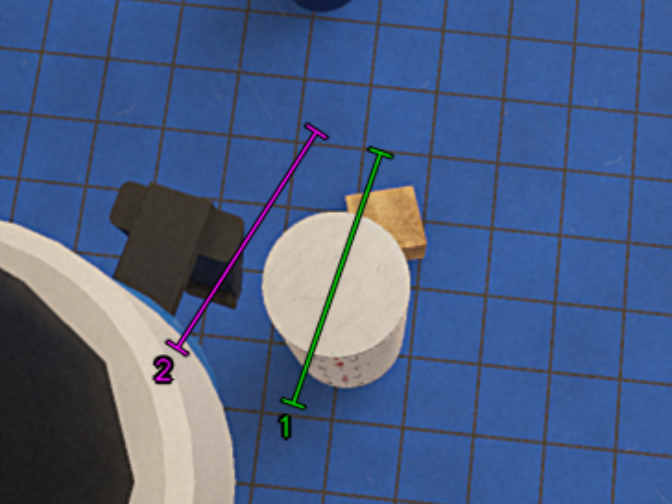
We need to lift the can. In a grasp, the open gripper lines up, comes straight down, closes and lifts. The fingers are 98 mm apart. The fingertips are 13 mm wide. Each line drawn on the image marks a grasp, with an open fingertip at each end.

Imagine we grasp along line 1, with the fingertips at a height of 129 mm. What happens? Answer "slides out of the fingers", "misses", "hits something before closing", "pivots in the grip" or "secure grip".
secure grip
